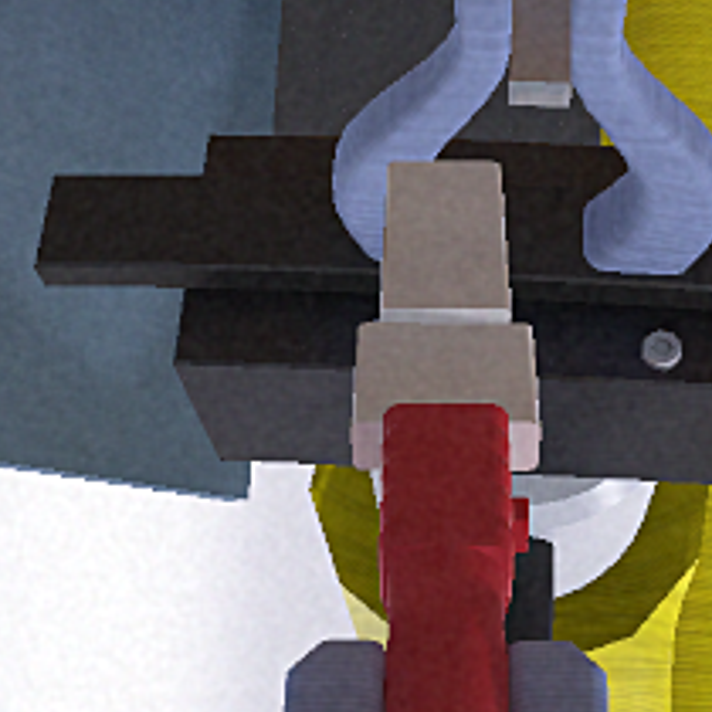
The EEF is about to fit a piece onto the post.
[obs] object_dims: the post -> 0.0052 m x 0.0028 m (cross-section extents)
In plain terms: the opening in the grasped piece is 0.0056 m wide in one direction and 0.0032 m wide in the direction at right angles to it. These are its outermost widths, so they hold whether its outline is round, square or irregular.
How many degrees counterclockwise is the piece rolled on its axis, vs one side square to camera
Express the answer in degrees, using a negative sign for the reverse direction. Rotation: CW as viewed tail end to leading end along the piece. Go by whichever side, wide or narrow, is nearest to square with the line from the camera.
-1
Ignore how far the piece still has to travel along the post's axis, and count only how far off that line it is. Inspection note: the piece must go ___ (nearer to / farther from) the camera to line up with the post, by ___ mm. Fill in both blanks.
Nearer to, 5.4 mm
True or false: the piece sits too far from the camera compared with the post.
True
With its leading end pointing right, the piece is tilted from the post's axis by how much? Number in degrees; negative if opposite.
-3
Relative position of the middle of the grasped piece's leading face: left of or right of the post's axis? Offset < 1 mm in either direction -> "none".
Left
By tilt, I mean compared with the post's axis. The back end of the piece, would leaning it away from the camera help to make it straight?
Yes
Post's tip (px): (539,99)
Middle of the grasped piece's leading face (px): (443,194)
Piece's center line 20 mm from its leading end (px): (445,344)
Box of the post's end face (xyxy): [516, 92, 562, 106]
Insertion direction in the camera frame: [0.08, -0.88, 0.48]
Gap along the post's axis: 0.0066 m
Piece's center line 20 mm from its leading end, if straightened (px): (427,390)
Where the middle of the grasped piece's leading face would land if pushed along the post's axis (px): (448,139)
